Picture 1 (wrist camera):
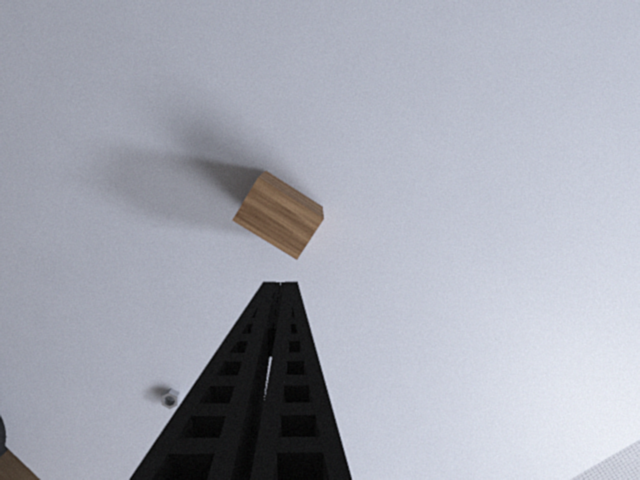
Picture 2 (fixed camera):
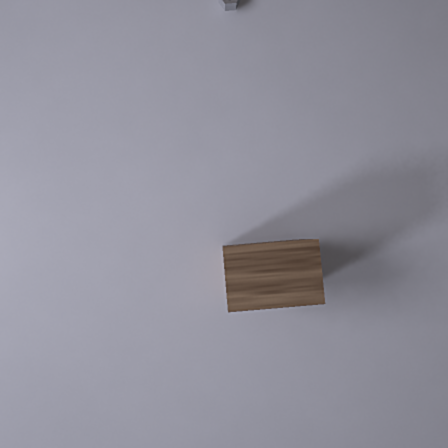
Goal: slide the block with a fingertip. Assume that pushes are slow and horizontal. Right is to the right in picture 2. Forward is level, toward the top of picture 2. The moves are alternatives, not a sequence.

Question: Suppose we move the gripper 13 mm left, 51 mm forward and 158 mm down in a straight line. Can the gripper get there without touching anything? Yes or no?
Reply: Yes

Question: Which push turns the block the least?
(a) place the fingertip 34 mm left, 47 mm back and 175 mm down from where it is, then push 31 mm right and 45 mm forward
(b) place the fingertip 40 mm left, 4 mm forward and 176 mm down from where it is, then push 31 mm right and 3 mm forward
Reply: (b)

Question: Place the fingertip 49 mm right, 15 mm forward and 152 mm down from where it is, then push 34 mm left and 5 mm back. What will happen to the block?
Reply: It slides along with almost no turn.

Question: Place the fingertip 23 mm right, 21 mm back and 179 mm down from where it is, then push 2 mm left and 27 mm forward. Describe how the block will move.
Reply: It slides, and turns counterclockwise by about 40° (seen from above).

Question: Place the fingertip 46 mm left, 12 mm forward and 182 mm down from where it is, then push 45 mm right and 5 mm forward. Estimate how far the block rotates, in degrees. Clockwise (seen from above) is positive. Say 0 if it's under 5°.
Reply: 27

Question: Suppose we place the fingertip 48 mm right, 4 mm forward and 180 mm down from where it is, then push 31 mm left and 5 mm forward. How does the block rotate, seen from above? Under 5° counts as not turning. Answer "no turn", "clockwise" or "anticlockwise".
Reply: no turn

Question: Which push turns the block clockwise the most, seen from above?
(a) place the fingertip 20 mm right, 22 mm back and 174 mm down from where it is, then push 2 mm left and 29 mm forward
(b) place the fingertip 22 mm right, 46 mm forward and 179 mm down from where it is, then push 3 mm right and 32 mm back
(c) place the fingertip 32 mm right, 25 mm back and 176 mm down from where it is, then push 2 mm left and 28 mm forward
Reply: (b)
